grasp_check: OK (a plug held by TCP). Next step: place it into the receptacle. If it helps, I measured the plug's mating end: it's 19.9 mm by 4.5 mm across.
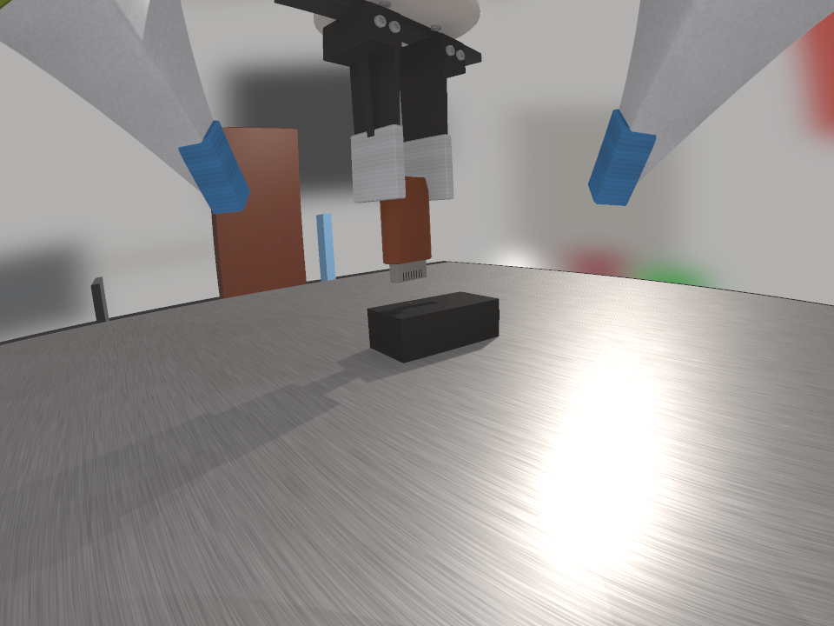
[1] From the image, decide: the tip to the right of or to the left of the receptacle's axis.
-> left
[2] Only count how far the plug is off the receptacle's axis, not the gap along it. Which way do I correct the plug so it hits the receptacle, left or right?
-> right
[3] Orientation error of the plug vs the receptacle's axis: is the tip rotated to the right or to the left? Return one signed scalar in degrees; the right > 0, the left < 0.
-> 0
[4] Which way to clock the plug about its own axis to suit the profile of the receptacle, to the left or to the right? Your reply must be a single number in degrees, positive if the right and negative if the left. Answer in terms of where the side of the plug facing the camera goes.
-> -14
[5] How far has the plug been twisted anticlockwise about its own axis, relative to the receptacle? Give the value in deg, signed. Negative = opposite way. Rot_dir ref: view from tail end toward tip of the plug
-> 14
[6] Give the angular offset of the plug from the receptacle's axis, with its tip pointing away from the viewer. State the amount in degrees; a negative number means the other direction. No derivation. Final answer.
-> 0
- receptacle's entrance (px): (416, 305)
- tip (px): (409, 279)
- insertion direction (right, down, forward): [0.05, 0.97, 0.22]
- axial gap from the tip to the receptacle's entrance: 11.3 mm
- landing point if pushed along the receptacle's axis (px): (410, 304)
